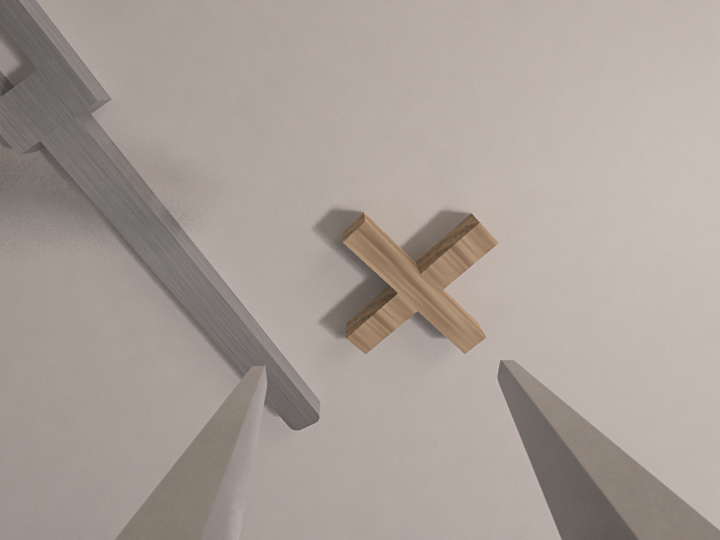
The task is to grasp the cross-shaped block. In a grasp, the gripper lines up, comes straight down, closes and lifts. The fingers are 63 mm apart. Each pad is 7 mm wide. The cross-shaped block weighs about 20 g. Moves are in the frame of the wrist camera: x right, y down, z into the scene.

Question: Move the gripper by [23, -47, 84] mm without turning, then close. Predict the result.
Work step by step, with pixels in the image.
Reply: Open fingertips: [354, 228] and [487, 226]
Their height above the table: 7 mm
Way in: a finger hits the cross-shaped block at [349, 239].
Answer: A finger hits the cross-shaped block on the way in.

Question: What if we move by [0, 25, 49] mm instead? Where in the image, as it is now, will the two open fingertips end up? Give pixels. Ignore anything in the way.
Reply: [294, 407] and [457, 402]

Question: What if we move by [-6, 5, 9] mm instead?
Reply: [253, 382] and [469, 377]

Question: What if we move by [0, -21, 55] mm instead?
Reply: [297, 287] and [453, 285]

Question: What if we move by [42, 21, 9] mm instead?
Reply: [417, 441] and [630, 434]

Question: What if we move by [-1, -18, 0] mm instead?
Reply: [261, 305] and [494, 301]

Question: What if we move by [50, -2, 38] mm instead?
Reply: [430, 342] and [603, 338]

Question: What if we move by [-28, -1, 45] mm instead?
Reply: [218, 341] and [386, 338]
